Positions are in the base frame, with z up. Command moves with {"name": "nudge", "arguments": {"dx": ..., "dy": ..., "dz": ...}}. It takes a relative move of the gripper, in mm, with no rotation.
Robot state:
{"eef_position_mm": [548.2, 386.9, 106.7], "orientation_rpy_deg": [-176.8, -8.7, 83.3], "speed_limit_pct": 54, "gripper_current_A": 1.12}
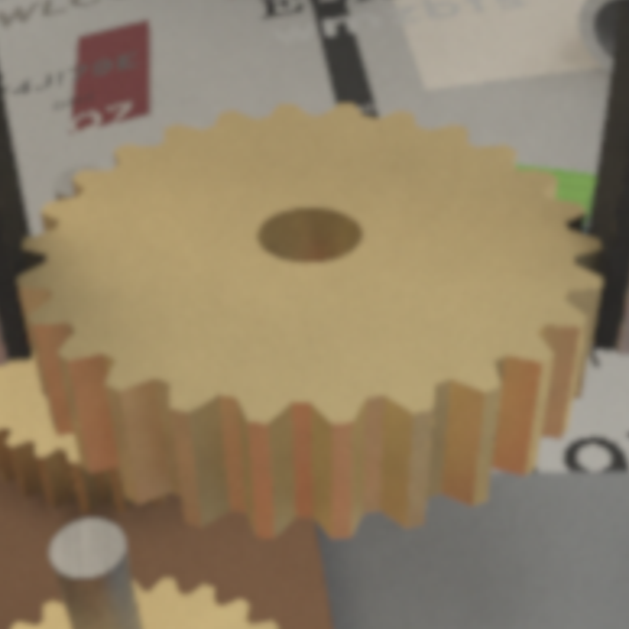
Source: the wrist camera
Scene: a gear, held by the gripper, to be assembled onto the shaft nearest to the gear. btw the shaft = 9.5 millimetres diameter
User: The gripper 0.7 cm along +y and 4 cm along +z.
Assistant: {"name": "nudge", "arguments": {"dx": 0.0, "dy": 7.0, "dz": 40.0}}
